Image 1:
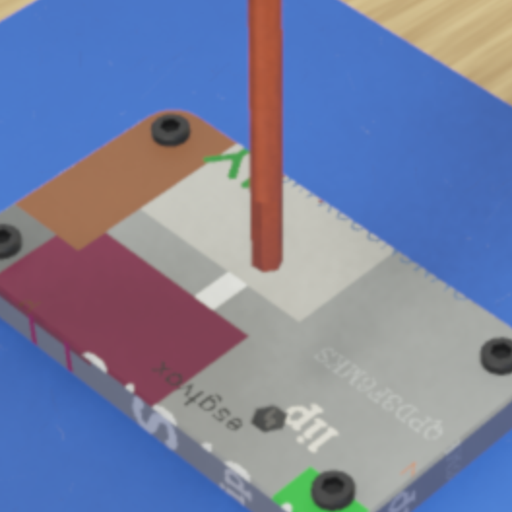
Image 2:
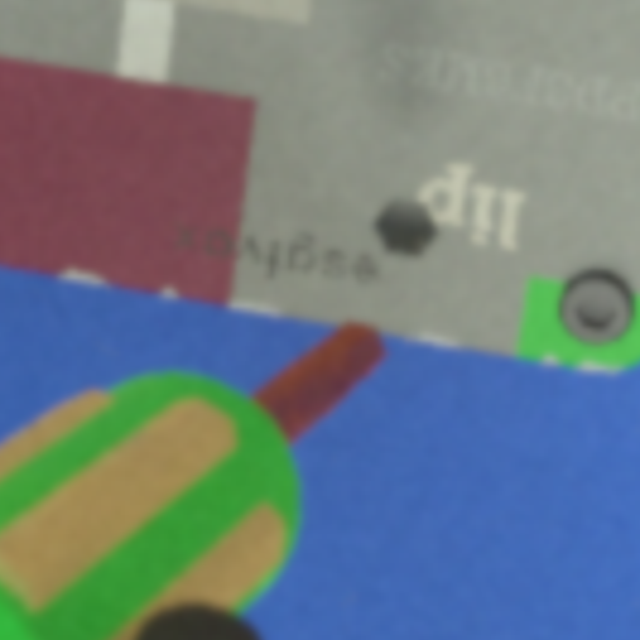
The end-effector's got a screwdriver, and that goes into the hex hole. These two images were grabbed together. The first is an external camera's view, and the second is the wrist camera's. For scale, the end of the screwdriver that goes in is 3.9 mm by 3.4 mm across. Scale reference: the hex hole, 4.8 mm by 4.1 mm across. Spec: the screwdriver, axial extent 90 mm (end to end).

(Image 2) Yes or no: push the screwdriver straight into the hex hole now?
No. Tilt the screwdriver's rear end 8.7° right and 8.2° away from the camera, pivoting on its tip. Shift the screwdriver 1.1 mm away from the camera. Then push it straight in.
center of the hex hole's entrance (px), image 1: (269, 418)
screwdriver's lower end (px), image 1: (267, 265)
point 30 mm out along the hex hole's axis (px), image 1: (258, 249)
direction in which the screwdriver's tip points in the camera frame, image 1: [-0.04, 0.85, 0.53]
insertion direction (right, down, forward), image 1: [-0.02, 0.72, 0.69]
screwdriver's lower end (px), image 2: (359, 346)
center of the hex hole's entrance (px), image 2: (405, 228)
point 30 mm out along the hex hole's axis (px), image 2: (350, 383)
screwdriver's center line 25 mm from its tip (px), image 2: (264, 424)
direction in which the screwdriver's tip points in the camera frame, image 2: [0.30, -0.13, 0.95]
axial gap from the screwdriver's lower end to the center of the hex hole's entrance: 26.4 mm
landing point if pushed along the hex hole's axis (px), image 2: (407, 213)
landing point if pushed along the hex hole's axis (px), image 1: (275, 412)
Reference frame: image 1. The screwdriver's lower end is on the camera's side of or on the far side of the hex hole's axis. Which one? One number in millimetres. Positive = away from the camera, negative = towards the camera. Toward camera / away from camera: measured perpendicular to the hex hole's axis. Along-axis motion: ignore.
0.8
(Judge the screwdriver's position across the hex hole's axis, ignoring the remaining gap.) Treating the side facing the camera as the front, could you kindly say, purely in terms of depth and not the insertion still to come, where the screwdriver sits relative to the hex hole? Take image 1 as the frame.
Behind it
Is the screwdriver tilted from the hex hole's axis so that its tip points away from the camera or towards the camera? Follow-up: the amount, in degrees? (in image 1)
11.7° towards
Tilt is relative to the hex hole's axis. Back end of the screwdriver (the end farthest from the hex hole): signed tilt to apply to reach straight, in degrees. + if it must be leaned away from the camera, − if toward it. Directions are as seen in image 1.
-11.7°
